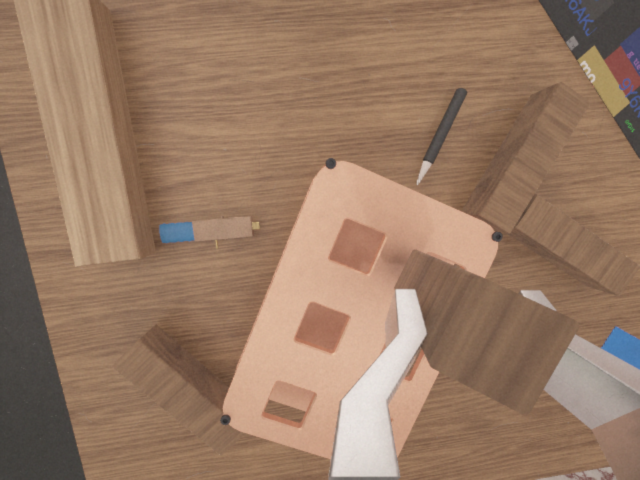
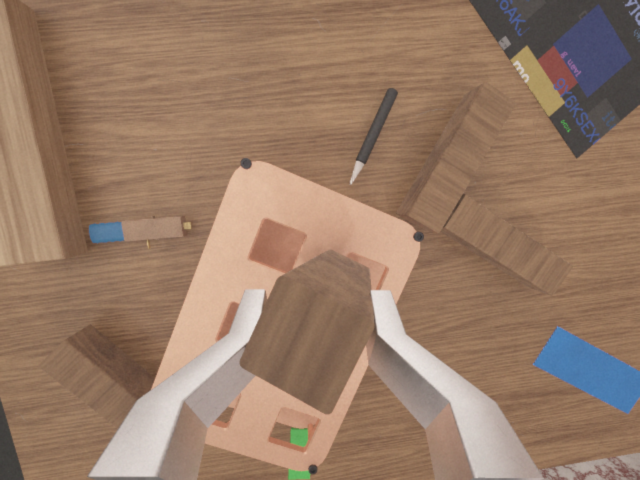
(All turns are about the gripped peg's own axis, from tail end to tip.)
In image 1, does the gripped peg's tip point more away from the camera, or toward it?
Away

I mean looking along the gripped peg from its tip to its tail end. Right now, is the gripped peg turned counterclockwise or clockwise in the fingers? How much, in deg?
Counterclockwise, 25°

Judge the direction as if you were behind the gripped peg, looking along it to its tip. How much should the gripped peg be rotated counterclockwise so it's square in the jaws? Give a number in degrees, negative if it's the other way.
25

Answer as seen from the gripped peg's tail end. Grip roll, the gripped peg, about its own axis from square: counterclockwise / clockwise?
Clockwise
